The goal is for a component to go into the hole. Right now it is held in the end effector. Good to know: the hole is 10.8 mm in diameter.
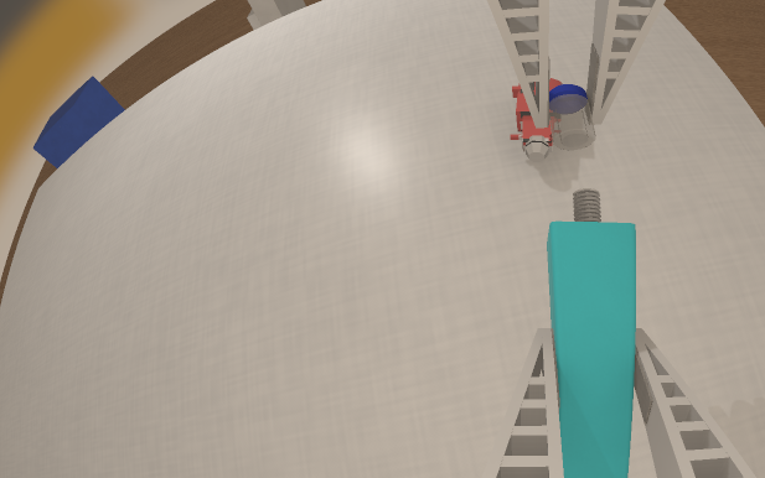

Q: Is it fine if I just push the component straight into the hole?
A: No. Swing the component's back end 6° to the right, pivoting on its tip. Move the component 1 mm to the left and 4 mm away from the viewer. Then push it straight in.

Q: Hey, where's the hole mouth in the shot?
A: (574, 140)

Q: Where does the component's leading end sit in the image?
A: (586, 193)

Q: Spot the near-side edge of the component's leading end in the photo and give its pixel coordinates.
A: (585, 187)

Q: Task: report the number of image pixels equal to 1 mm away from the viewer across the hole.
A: 1.2

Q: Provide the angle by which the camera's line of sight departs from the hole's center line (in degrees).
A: 60°

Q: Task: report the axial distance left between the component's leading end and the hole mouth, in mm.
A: 25 mm

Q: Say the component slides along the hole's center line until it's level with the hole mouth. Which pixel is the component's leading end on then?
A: (575, 134)

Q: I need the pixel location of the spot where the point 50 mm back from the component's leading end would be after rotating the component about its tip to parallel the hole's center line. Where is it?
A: (606, 329)
